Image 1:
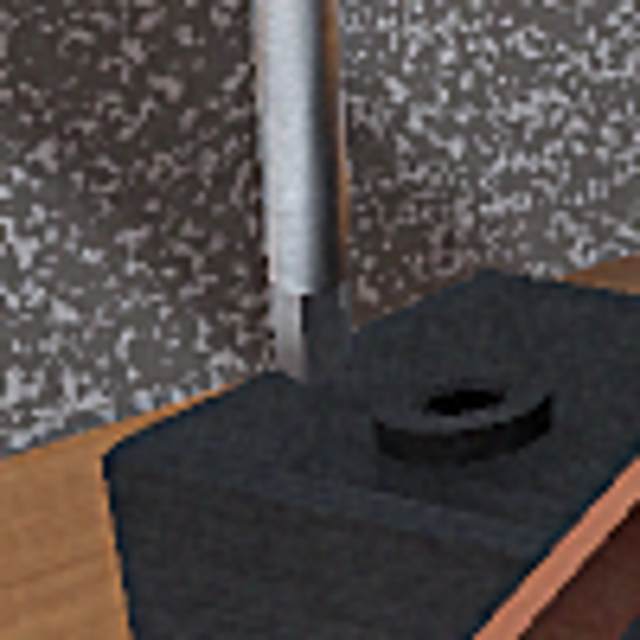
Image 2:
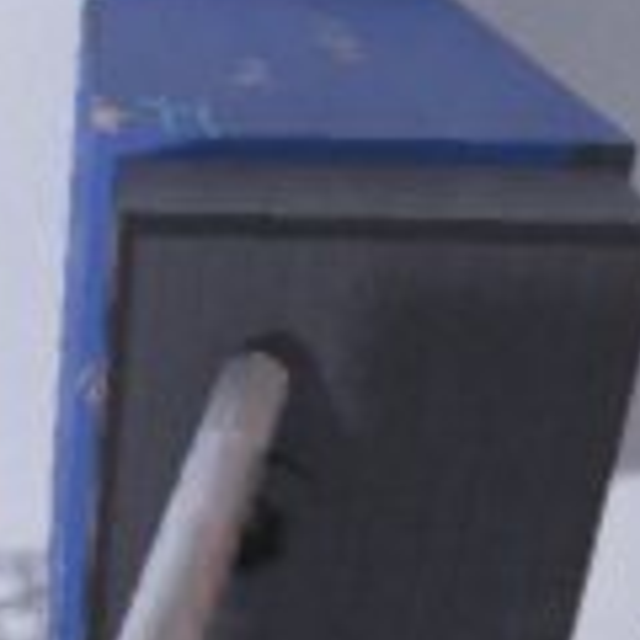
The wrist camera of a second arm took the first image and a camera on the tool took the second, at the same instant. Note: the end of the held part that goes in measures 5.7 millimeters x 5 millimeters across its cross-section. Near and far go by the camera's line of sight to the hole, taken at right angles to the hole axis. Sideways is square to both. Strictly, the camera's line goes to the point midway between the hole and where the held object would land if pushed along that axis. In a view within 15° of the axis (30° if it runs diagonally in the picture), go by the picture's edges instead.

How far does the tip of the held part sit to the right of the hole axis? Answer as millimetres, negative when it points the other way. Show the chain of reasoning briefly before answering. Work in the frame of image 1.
Tip at [314, 361], hole at [461, 396]
Gap along the axis ≈ 1.1 mm
Pushed straight in, it lands at [316, 375]
Its miss has a component of 140.7 px to the left
Scale that way ≈ 13.92 px/mm
Offset = 140.7 / 13.92 = 10.1 mm
Answer: -10.1
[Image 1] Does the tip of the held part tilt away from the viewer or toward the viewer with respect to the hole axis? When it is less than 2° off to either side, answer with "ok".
away
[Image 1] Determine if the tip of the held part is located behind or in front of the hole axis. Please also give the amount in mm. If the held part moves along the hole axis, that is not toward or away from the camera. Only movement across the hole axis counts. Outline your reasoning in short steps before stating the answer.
Image 1: tip at [314, 361], hole at [461, 396]
Image 2: tip at [255, 379], hole at [249, 540]
Let g be the gap along the axis, d the offset away from image 1's camera, and s the offset to the right in image 1
s ≈ -10.1 mm
In image 1 it looks 4.2 mm out along the axis: 0.93 g + 0.37 d + 0.01 s = 4.2
In image 2 it looks 3.1 mm across the axis (right is positive): 0.89 d + 0.46 s = 3.1
Solving: g = 1.2 mm, d = 8.7 mm
Answer: behind, 8.7 mm
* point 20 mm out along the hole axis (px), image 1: [430, 141]
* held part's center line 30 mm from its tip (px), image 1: [298, 58]
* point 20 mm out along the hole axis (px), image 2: [269, 634]
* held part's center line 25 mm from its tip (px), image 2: [178, 593]
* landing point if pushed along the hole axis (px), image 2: [254, 375]
